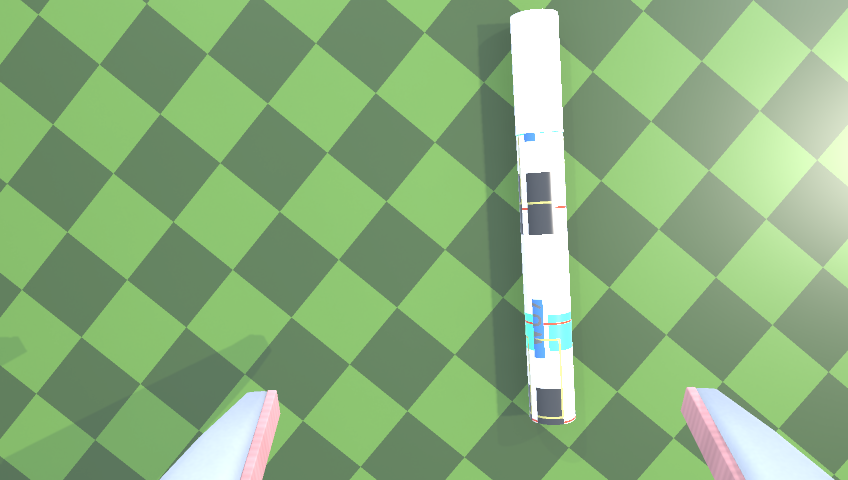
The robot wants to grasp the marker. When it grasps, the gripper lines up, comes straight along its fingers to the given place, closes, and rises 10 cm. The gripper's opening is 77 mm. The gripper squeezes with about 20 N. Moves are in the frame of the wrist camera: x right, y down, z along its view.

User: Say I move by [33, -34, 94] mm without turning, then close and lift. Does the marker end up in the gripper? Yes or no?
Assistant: No

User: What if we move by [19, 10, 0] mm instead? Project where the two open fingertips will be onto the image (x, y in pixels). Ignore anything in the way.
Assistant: [380, 453] and [784, 451]

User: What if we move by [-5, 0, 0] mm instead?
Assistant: [253, 400] and [656, 397]

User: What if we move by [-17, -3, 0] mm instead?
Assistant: [190, 387] and [593, 384]
